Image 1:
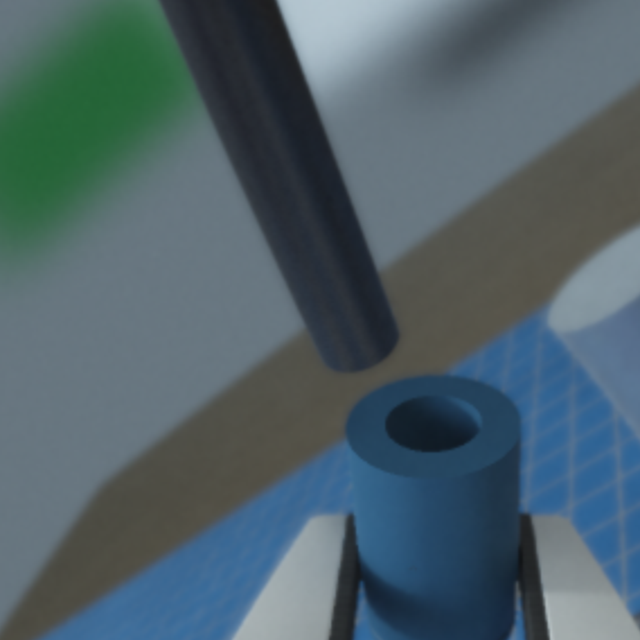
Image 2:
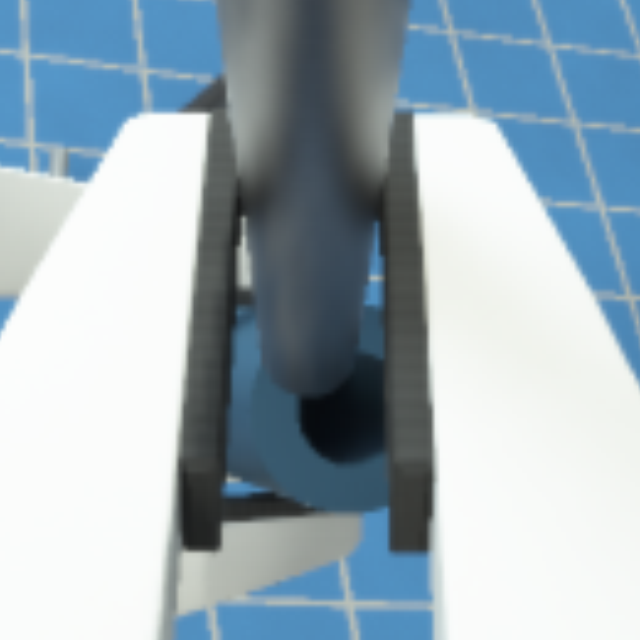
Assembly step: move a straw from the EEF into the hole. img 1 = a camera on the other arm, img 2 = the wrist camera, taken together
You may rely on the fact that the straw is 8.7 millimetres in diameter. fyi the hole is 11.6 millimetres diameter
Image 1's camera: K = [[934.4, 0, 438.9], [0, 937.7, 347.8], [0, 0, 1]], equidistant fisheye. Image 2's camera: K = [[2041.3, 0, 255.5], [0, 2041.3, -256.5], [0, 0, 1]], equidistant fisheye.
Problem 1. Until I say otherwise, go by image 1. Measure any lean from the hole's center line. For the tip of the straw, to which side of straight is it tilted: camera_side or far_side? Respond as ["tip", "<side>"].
["tip", "far_side"]
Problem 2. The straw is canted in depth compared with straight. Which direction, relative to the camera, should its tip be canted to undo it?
Toward the camera
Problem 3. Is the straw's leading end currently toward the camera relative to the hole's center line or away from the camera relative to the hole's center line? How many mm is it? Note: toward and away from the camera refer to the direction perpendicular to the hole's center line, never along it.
Toward, 8.6 mm
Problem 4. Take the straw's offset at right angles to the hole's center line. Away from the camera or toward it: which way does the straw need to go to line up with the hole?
away
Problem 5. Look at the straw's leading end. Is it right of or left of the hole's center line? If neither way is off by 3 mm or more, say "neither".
Left
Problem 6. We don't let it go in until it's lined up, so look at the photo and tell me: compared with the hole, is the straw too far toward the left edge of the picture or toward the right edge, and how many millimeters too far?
Toward the left edge, 7.6 mm
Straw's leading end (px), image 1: (358, 340)
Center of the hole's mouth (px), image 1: (433, 422)
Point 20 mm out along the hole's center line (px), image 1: (426, 272)
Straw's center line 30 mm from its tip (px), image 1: (256, 92)
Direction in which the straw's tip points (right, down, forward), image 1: [0.23, 0.67, 0.70]
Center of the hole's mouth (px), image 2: (354, 409)
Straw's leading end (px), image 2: (308, 349)
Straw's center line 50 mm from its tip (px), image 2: (310, 229)
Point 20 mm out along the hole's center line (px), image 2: (418, 420)
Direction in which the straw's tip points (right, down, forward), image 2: [0.02, 0.44, 0.90]
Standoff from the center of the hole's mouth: 17.0 mm
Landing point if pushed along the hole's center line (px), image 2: (262, 345)
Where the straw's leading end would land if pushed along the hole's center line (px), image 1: (370, 471)
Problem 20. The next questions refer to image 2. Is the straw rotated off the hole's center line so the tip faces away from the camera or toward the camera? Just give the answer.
Away
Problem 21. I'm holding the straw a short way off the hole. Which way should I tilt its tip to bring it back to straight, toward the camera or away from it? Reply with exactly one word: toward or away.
toward
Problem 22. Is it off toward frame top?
Yes
